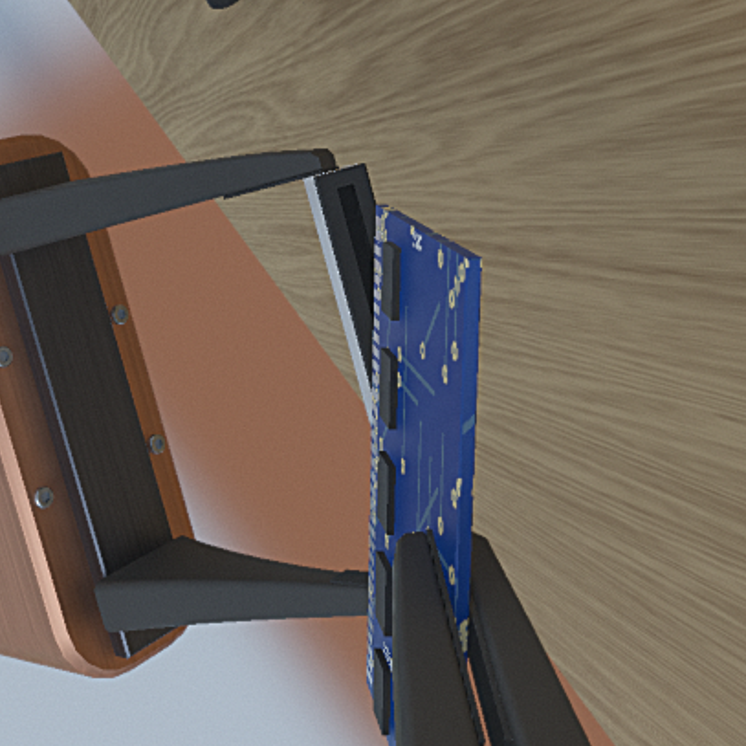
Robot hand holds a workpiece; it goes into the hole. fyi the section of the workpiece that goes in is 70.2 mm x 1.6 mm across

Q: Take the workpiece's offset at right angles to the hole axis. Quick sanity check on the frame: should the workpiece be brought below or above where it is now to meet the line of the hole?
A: Above
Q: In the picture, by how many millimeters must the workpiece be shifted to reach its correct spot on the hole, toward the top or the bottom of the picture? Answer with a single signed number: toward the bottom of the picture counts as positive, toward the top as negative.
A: -2.9 mm
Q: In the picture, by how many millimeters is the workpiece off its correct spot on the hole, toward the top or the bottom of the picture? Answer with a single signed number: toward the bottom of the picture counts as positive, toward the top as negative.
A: +2.9 mm
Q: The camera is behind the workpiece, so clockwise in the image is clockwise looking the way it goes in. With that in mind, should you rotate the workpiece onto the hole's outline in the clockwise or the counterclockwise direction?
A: Rotate it in the counterclockwise direction.
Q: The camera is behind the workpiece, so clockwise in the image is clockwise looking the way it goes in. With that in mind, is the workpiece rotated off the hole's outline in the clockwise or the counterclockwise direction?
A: It's rotated off in the clockwise direction.
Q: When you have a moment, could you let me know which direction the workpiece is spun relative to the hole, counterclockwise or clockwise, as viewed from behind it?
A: Clockwise
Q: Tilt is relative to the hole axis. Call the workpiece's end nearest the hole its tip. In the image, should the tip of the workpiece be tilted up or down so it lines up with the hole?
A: down
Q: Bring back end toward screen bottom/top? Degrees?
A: Toward screen top, 6°
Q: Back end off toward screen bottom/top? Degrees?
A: Toward screen bottom, 6°
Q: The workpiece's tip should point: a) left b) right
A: b
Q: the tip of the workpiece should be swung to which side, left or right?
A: right
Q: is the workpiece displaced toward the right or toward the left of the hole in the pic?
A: toward the left
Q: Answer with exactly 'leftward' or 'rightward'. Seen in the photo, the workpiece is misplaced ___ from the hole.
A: leftward
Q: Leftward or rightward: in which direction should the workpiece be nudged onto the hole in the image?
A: Rightward
